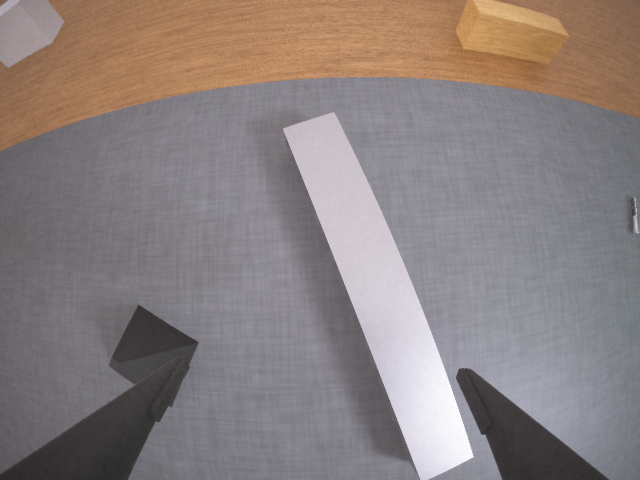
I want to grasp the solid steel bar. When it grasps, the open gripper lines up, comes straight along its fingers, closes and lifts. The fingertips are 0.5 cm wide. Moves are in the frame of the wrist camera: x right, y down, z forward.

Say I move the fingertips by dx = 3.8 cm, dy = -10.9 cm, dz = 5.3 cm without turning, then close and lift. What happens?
The fingers miss it, and close on air.
